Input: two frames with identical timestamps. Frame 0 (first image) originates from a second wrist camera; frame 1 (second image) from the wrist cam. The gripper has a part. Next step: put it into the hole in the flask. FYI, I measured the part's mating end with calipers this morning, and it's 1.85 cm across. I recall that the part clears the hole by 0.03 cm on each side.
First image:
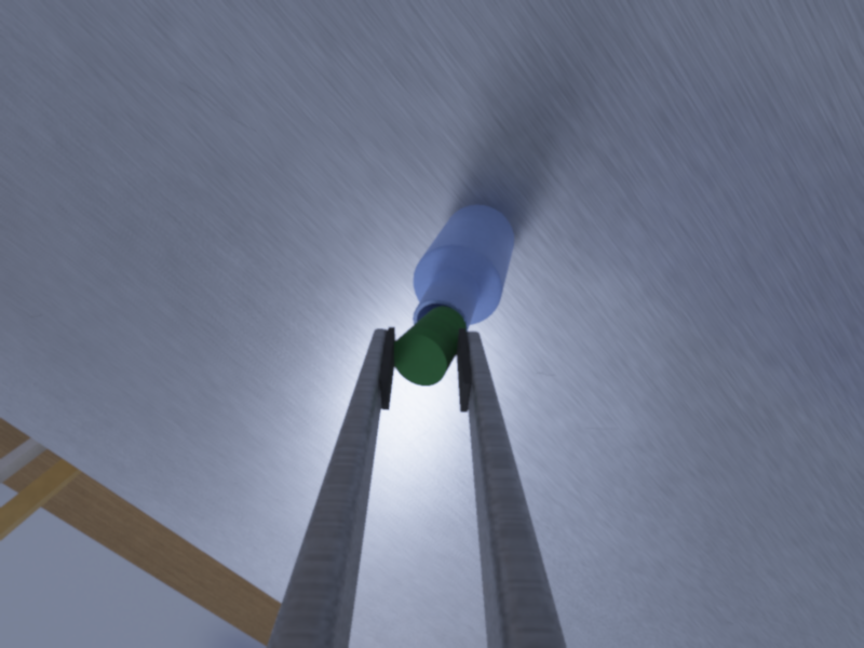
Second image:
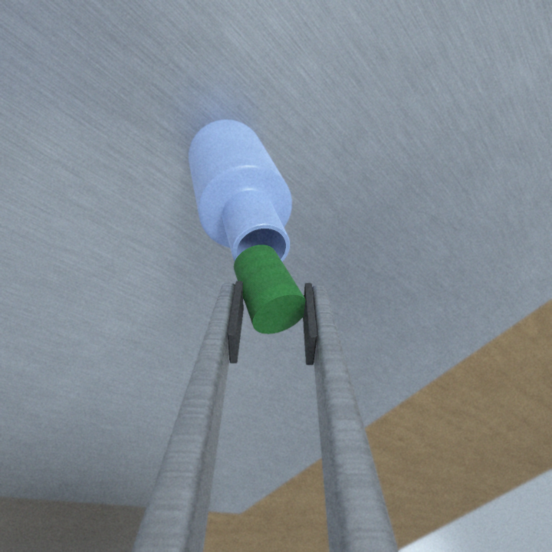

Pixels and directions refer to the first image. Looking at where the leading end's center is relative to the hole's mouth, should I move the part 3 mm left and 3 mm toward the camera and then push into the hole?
Not yet. That move goes the wrong way. Tilt the part's back end 8° right and 5° away from the camera, pivoting on its leading end. Move the part 3 mm left and 3 mm away from the camera. Then guide it straight in.
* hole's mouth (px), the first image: (439, 324)
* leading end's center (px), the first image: (445, 327)
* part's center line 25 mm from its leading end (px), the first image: (419, 359)
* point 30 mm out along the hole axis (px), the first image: (417, 373)
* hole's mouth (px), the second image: (261, 249)
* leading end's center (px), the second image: (255, 262)
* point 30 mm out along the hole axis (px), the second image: (282, 302)
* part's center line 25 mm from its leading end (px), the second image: (279, 312)
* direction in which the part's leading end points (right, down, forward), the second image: [-0.36, -0.70, 0.62]
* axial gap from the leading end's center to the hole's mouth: 4 mm
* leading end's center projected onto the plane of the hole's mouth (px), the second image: (253, 255)
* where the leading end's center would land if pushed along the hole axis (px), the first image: (448, 321)
